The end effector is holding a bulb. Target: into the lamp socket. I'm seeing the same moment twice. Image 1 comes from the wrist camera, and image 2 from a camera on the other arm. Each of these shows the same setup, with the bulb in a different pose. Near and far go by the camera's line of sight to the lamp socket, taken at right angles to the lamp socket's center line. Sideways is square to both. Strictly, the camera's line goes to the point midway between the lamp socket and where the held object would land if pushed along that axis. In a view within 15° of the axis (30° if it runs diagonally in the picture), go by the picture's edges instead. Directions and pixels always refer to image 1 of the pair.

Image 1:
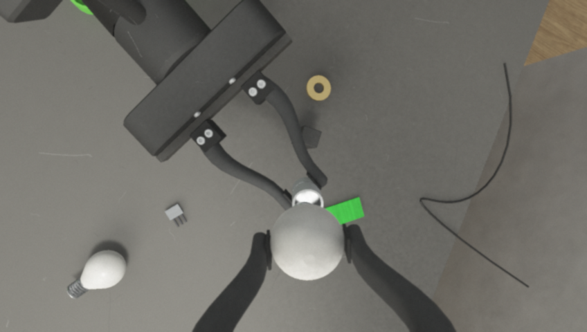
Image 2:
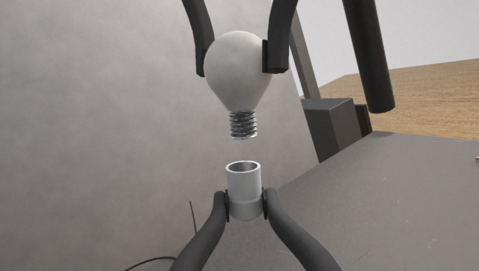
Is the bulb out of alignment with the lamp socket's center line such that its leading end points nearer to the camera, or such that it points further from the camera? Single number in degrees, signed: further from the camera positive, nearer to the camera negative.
0.0
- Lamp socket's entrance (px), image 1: (307, 204)
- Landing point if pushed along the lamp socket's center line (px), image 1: (302, 202)

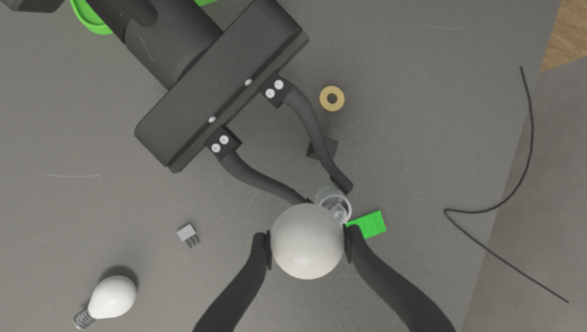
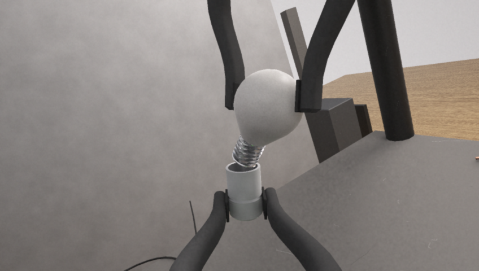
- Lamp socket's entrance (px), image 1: (334, 210)
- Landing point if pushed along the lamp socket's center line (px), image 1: (334, 213)

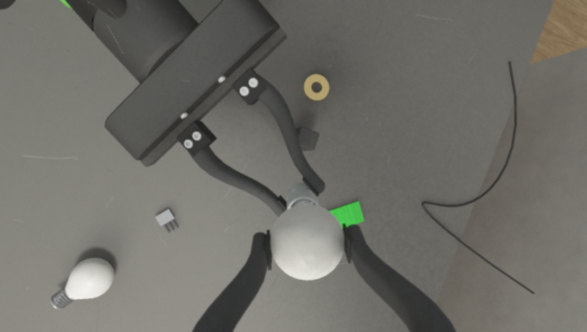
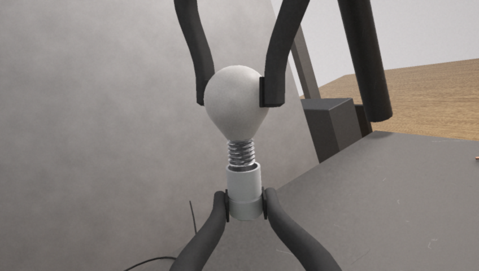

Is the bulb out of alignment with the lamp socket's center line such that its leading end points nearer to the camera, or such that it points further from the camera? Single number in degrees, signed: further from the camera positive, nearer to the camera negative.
0.0
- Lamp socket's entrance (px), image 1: (303, 212)
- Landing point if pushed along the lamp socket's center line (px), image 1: (303, 211)
